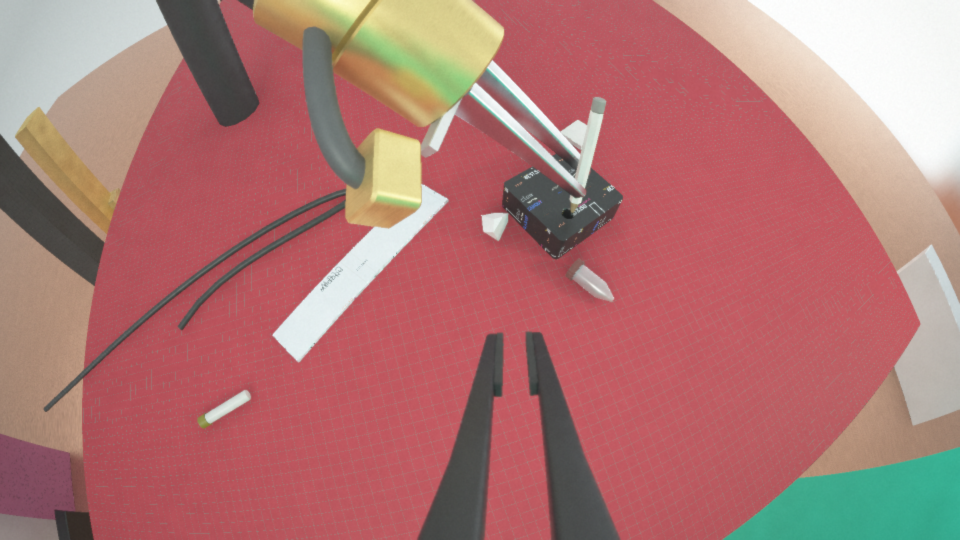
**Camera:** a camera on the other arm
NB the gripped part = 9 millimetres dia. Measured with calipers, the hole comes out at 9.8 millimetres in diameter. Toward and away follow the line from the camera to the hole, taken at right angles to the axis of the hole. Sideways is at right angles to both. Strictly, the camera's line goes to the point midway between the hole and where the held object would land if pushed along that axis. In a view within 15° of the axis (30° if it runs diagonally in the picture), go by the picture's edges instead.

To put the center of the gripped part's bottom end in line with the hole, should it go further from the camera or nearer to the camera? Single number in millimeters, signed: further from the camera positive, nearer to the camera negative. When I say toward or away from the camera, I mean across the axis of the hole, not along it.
4.5
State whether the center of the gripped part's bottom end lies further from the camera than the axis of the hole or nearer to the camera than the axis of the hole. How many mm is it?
nearer, 4.5 mm
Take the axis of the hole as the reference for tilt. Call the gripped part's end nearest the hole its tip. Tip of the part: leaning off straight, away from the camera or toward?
Toward
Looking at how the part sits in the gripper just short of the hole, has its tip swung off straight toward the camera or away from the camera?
Its tip has swung 17.9° toward the camera.
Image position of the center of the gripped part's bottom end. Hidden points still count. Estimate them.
[571, 214]
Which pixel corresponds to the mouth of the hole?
[568, 213]
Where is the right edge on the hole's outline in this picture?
[573, 215]
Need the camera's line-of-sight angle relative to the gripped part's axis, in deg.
57.5°
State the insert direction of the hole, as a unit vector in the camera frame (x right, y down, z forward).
[-0.01, 0.48, 0.88]
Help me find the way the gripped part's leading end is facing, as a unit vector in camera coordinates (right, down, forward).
[-0.07, 0.72, 0.69]
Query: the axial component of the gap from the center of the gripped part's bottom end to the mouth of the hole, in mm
5.1 mm
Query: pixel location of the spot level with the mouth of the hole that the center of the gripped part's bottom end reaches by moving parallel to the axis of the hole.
[570, 218]
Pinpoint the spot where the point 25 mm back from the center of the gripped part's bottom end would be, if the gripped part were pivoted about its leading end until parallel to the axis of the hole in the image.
[578, 194]
